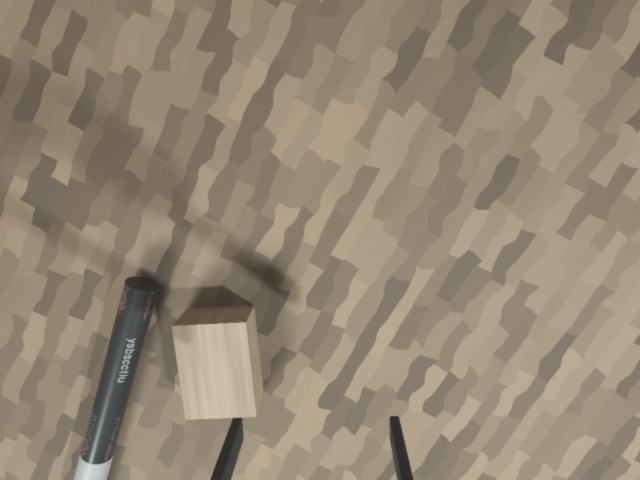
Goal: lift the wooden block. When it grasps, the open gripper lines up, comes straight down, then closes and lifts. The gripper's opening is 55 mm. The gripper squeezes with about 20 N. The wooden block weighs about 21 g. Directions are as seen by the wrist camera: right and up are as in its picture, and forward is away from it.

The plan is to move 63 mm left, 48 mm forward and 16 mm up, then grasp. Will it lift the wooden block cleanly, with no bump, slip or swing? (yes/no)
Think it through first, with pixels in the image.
Open fingertips: (132, 352) and (243, 351)
Their height above the table: 13 mm
Way in: a finger hits the wooden block at (246, 350).
Answer: no

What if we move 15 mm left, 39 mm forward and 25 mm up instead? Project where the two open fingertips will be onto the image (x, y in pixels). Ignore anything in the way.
(226, 338) and (344, 337)

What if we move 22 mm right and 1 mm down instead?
(301, 429) and (448, 428)

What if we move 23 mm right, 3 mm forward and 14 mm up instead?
(304, 389) and (449, 387)

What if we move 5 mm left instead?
(229, 427) and (375, 426)
